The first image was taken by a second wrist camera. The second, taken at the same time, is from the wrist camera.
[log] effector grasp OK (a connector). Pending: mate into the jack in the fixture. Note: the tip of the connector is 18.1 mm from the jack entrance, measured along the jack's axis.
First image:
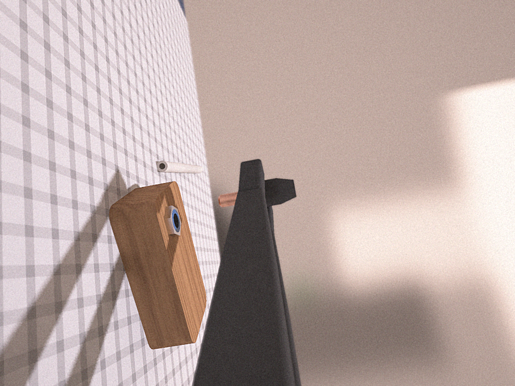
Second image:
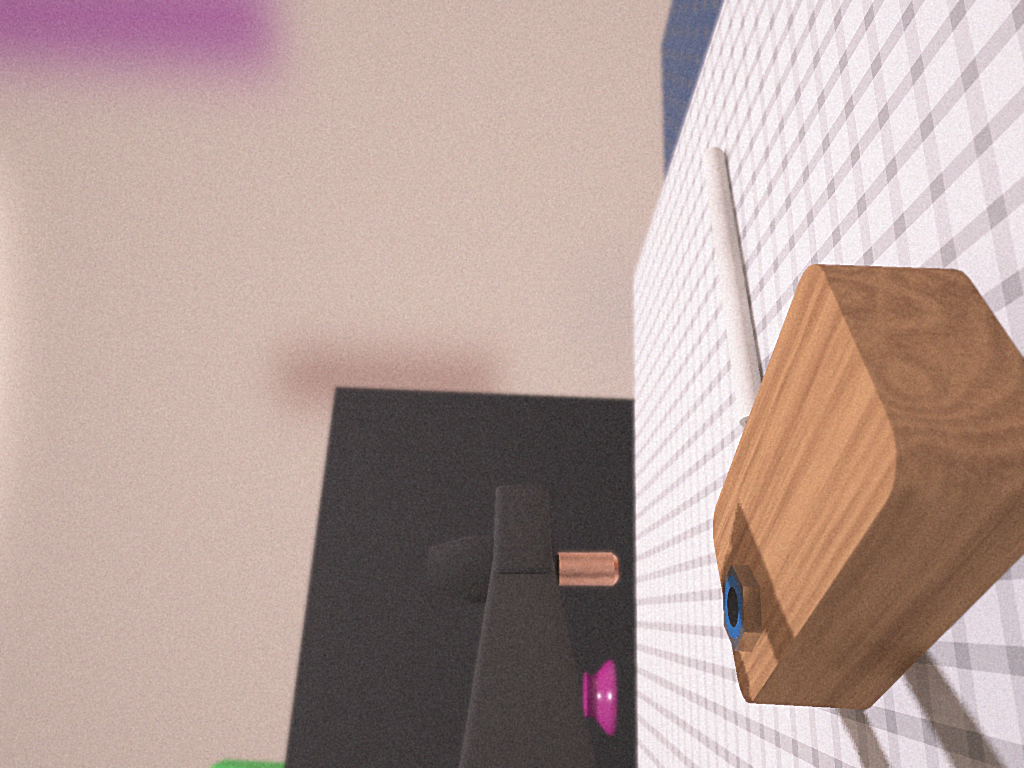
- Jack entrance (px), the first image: (176, 220)
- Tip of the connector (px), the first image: (219, 201)
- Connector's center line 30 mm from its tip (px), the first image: (288, 189)
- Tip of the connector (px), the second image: (616, 568)
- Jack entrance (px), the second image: (732, 606)
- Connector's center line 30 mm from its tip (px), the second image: (444, 568)
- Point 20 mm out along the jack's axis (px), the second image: (609, 600)
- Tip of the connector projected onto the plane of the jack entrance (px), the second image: (721, 573)
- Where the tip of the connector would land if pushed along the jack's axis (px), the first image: (178, 208)
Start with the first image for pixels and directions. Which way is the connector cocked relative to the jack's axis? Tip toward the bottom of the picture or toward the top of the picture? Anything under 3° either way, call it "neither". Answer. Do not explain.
neither
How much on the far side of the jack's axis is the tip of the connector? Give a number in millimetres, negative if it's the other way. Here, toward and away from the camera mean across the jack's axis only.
+6
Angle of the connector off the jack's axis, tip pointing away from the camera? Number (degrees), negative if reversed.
+3
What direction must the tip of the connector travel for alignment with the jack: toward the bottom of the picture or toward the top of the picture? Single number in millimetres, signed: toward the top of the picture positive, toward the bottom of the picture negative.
-5
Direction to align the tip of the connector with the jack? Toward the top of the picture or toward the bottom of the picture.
Down
